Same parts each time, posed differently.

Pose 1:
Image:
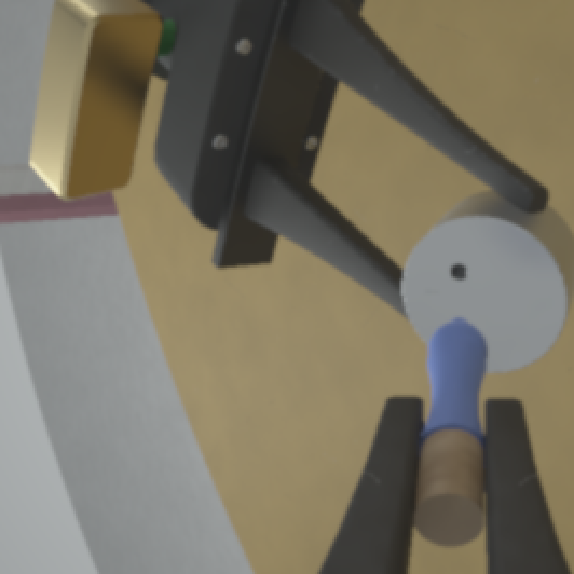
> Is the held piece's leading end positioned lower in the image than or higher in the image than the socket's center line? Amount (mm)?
0 mm
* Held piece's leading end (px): (459, 325)
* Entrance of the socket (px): (459, 272)
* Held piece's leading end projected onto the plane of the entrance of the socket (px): (491, 275)

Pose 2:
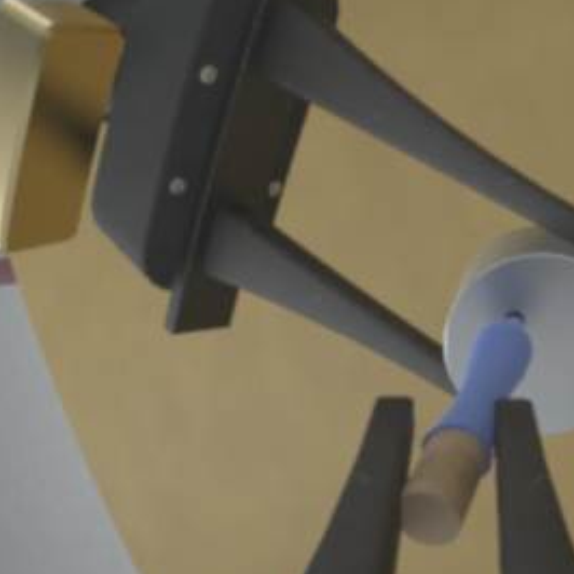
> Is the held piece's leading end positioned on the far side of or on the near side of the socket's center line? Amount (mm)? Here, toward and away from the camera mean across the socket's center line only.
0 mm
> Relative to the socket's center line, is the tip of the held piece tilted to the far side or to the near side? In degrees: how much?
5.7 degrees to the near side
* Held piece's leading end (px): (514, 325)
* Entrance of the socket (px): (514, 320)
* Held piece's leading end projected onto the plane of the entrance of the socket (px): (514, 320)

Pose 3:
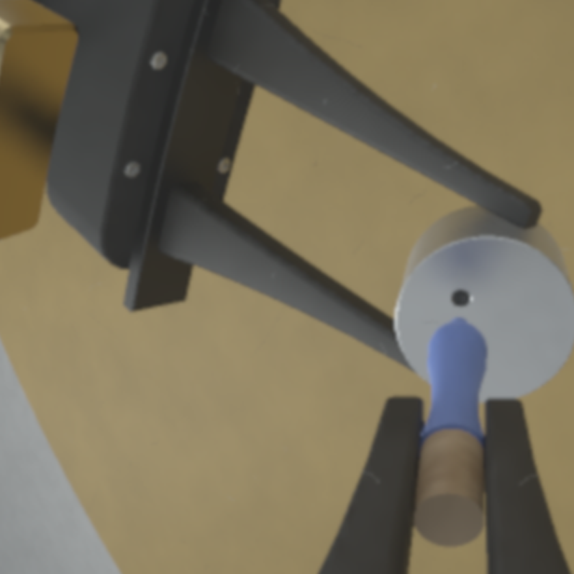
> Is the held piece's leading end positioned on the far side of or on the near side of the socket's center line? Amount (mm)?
0 mm
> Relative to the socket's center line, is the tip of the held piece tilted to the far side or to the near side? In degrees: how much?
0.0 degrees
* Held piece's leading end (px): (459, 325)
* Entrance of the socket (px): (460, 298)
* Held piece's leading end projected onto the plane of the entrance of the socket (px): (460, 298)
